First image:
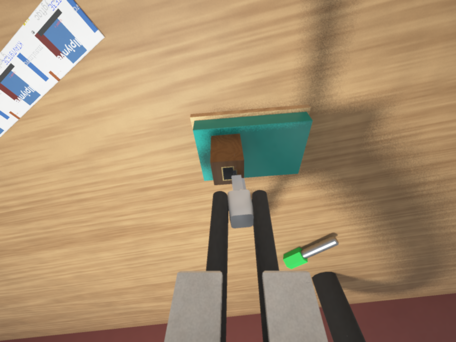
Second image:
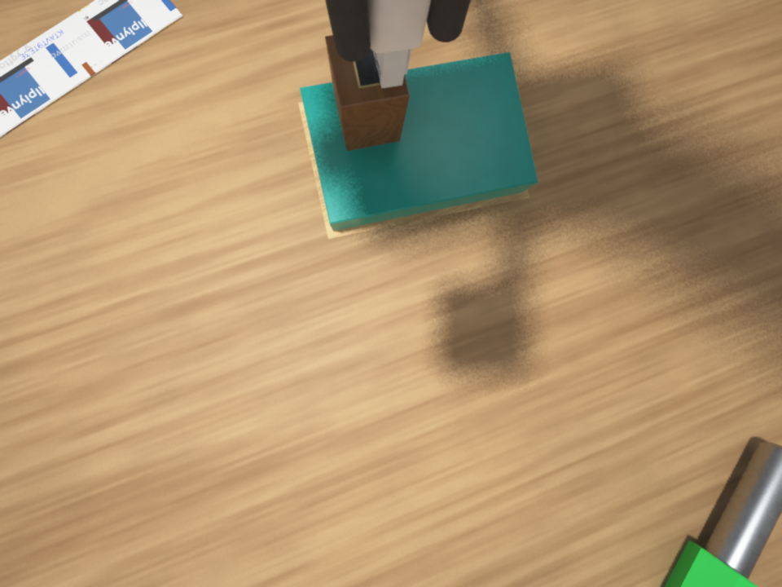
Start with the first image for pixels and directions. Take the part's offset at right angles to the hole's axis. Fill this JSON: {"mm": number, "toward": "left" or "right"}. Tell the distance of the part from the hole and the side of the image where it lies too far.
{"mm": 5, "toward": "right"}
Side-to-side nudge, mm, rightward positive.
-5 mm
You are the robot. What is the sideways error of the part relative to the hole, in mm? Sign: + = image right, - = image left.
+5 mm
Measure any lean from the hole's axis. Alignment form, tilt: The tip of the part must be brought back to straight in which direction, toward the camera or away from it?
The tip must be brought back 3° toward the camera.
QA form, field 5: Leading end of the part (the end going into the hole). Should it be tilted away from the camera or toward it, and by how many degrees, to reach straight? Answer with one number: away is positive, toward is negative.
-3°
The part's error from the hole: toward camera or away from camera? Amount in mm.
Away from camera, 5 mm.
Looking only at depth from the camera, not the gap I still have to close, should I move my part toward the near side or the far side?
Toward the near side.
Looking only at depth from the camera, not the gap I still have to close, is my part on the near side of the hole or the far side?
It's on the far side.
